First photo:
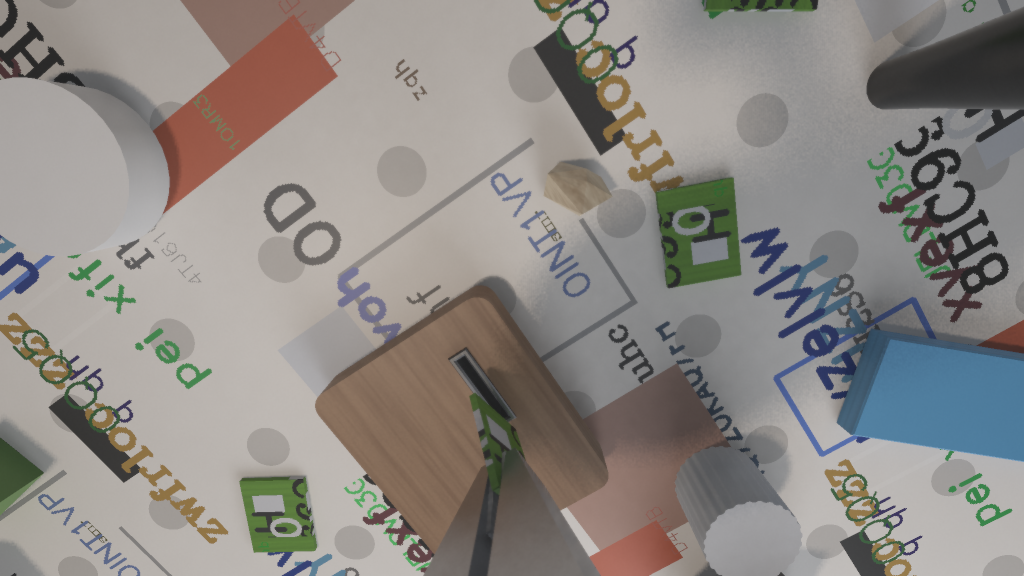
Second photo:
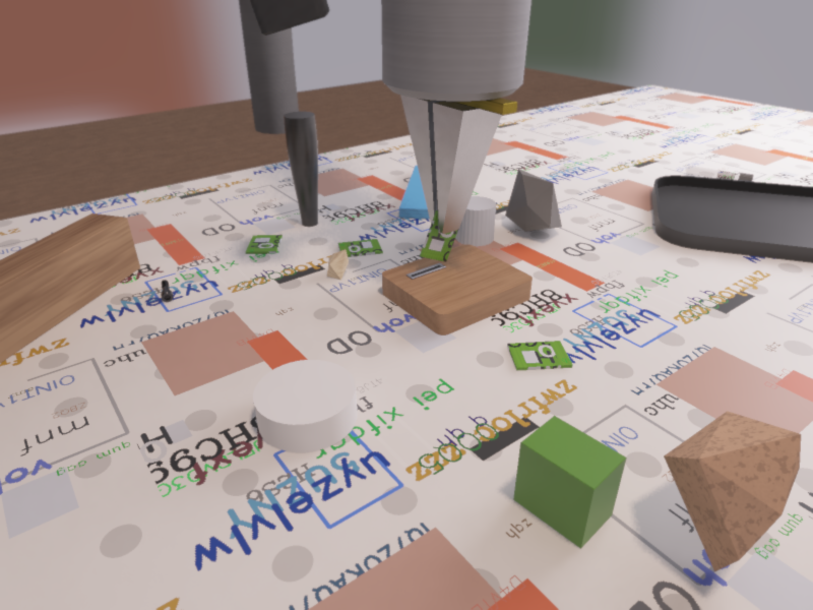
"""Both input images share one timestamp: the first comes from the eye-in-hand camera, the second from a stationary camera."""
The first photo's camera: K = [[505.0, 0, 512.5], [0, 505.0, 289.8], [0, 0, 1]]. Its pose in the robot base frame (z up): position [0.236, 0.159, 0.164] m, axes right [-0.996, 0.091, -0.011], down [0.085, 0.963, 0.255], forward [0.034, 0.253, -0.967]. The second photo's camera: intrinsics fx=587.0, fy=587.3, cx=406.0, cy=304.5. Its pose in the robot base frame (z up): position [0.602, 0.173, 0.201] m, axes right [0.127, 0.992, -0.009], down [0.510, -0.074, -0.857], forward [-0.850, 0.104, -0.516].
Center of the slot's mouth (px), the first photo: (482, 389)
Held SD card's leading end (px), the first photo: (493, 412)
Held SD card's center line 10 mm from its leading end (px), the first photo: (500, 438)
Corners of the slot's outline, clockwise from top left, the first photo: (456, 361), (464, 356), (508, 416), (500, 421)
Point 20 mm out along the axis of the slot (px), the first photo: (477, 421)
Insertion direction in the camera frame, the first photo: [0.01, -0.25, 0.97]
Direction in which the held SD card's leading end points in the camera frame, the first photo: [-0.25, -0.57, 0.78]
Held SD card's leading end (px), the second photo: (433, 259)
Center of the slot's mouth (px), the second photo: (426, 270)
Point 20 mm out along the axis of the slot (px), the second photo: (426, 243)
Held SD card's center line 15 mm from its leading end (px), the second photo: (440, 238)
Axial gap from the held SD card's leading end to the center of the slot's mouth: 6 mm
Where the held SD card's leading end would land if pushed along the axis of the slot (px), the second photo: (433, 267)
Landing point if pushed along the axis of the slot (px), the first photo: (494, 403)
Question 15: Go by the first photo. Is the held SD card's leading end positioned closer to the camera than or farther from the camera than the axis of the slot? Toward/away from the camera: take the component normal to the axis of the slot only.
Farther
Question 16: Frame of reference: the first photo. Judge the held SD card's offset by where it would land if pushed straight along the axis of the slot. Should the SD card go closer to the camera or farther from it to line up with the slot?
Closer
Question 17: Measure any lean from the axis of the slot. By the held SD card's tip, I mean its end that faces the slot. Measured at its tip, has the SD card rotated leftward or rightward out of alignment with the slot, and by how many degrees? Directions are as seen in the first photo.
Leftward, 17°
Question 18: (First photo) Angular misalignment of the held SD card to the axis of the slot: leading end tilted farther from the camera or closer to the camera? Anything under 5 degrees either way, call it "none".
Closer
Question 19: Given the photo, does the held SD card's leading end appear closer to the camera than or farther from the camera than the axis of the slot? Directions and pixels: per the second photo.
Farther
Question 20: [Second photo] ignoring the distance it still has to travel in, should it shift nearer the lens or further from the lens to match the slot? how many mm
nearer the lens, 4 mm
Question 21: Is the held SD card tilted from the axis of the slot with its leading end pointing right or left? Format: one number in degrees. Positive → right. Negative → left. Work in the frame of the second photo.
-19
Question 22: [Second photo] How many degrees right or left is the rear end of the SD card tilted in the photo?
19° right.
